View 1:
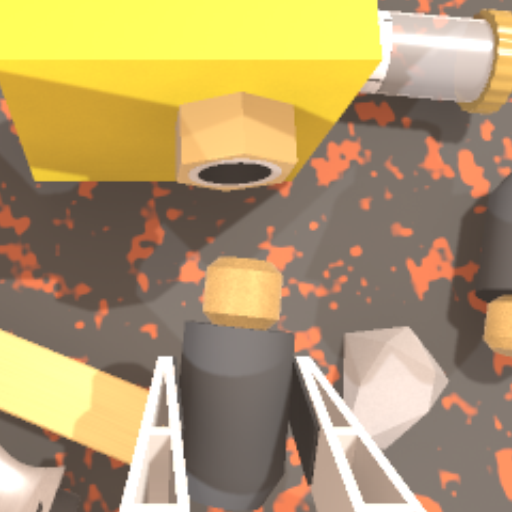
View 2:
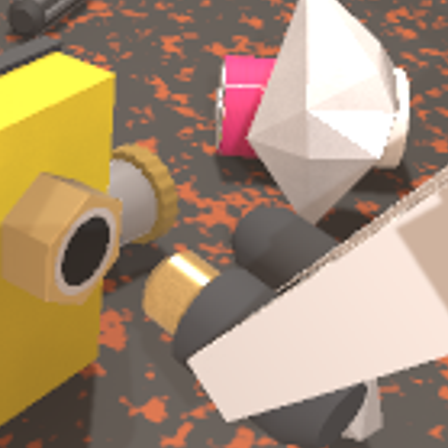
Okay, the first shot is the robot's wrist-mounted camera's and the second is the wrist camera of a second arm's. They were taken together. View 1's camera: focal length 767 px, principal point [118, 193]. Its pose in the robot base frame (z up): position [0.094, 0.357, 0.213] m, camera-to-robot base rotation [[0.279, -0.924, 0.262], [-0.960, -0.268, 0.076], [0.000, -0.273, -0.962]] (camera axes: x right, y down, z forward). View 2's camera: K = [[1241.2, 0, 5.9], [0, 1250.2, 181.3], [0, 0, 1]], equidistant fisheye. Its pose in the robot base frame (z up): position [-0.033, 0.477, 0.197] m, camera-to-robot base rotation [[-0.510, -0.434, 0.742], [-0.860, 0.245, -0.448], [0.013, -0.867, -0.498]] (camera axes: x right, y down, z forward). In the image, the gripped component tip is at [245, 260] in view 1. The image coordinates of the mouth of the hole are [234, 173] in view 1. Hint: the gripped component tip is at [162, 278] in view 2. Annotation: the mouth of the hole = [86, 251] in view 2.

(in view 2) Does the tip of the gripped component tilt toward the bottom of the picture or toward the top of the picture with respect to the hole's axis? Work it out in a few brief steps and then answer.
Tip at [162, 278]
30 mm back along its center line: [270, 361]
If it were straight, that would be at [284, 337]
The difference has a component of 26.9 px toward the bottom of the picture
At about 5.15 px/mm, that's 26.9 / 5.15 = 5.2 mm
Its back end leans asin(5.2 / 30) = 10° that way, so its tip points toward the top of the picture
=> up
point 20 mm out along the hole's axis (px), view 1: [238, 263]
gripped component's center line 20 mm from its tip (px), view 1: [236, 356]
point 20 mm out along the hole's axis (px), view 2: [159, 288]
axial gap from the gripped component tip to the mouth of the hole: 19.7 mm
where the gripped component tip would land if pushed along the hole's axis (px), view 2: [90, 242]
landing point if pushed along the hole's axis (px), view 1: [241, 171]

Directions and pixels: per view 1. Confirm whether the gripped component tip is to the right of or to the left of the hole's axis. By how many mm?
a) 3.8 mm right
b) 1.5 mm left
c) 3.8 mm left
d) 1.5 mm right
d

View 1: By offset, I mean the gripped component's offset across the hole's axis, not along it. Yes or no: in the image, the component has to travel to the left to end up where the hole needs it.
Yes
